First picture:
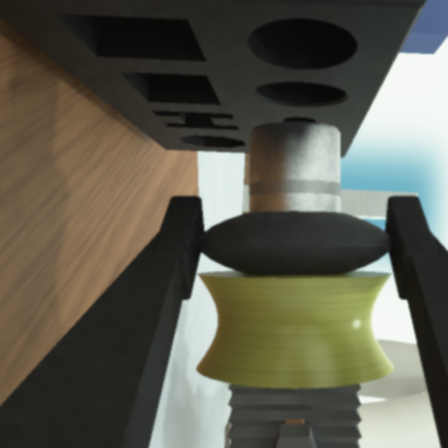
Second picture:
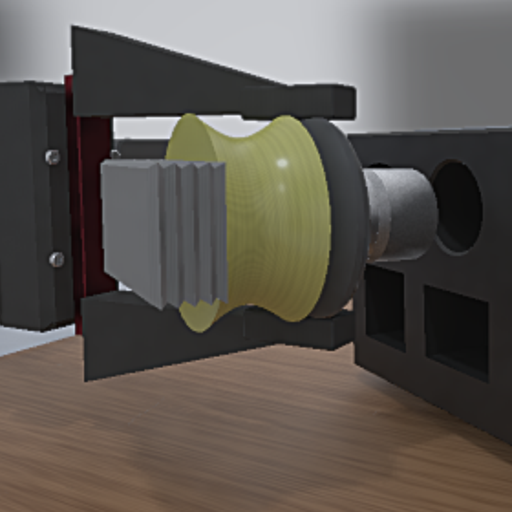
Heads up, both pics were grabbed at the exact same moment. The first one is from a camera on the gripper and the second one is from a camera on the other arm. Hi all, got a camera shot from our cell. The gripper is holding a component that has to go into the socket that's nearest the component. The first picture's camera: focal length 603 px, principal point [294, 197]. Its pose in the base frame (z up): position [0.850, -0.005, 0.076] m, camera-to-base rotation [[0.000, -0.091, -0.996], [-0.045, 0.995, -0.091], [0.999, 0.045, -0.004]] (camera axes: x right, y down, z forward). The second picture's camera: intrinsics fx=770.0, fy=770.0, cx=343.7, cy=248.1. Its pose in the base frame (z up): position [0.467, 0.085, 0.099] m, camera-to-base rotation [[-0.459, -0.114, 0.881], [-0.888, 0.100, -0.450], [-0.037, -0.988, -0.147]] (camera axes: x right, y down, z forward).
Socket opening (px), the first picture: [300, 95]
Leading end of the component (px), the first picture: [294, 130]
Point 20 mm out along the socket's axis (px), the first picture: [297, 158]
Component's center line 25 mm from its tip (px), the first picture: [294, 212]
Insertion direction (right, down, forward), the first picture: [0.05, -0.99, 0.09]
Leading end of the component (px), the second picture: [413, 214]
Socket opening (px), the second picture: [452, 207]
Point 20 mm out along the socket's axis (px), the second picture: [397, 212]
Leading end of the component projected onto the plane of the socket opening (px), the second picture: [445, 211]
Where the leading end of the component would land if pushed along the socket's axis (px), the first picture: [296, 92]
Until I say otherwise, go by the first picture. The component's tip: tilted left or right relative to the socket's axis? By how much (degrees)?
3 degrees left
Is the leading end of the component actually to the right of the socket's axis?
No
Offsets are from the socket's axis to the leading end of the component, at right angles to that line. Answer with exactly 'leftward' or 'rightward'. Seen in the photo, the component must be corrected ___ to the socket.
rightward
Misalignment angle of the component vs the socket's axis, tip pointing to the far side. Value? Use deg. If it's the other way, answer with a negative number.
-1
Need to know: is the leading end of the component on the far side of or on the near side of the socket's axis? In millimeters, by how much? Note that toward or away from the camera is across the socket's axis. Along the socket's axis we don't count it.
3.8 mm to the near side
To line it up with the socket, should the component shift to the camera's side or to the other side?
the other side
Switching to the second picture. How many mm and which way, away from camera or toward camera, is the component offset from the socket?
4.0 mm away from the camera.
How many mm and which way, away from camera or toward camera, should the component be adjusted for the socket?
4.0 mm toward the camera.
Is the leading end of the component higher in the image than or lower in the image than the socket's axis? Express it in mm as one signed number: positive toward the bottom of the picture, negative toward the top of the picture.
0.8
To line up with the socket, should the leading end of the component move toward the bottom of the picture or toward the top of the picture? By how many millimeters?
0.8 mm up
